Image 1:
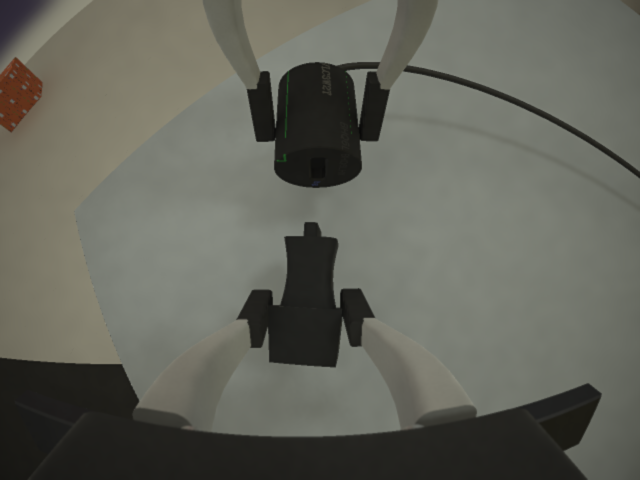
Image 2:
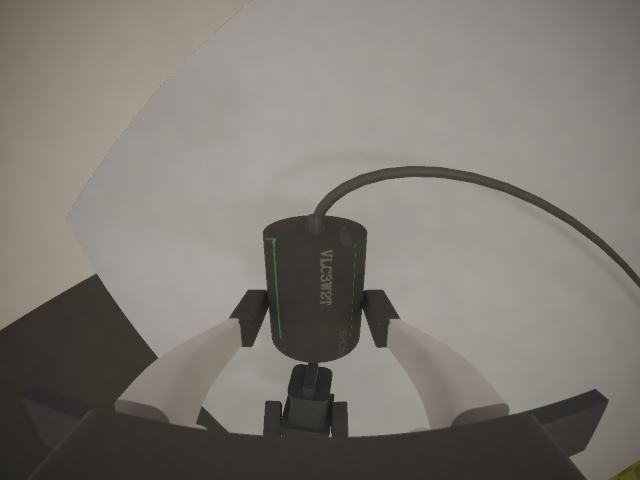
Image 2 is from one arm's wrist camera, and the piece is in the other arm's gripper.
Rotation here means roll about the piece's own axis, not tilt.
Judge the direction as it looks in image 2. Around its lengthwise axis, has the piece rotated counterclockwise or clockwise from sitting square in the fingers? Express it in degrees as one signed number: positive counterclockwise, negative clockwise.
-7
